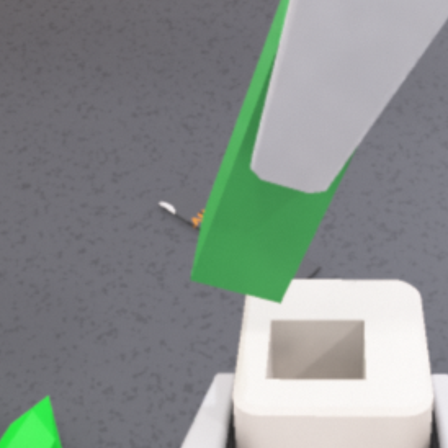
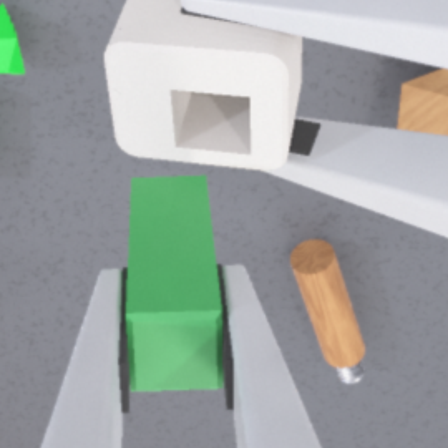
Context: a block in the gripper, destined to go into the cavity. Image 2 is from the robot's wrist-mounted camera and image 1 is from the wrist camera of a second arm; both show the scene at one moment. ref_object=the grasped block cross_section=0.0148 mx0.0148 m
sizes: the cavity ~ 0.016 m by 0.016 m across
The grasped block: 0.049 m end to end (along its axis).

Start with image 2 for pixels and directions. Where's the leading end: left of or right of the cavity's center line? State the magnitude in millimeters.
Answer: 3.4 mm left
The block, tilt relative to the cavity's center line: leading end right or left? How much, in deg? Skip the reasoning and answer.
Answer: 9° left
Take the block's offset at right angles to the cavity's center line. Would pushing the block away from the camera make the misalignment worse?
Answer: Yes
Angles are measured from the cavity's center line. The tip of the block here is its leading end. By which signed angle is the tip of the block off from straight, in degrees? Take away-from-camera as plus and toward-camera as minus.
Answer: +23°
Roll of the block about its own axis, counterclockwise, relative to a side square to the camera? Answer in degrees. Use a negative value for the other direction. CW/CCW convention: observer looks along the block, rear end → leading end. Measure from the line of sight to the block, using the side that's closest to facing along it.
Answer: 0
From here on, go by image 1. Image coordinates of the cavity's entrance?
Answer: (316, 348)
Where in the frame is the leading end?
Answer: (239, 261)
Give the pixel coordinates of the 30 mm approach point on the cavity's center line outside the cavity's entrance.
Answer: (315, 187)
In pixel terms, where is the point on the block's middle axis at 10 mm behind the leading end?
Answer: (256, 221)
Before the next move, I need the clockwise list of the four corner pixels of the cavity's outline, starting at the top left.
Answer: (270, 319), (364, 319), (366, 380), (265, 379)
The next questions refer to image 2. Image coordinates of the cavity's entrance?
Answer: (211, 122)
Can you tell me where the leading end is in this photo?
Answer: (169, 207)
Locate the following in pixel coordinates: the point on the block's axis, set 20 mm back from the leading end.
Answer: (171, 259)
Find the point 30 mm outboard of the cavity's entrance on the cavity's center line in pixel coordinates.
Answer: (180, 235)
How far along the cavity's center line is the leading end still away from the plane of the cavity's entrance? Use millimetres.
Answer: 12.5 mm
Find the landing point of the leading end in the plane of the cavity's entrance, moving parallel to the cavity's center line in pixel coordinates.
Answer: (182, 163)
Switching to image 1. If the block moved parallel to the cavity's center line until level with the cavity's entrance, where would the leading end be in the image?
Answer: (242, 323)
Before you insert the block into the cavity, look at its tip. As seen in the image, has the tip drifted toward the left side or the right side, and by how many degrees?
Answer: The left side, 18 degrees
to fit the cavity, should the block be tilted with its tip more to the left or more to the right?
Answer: right
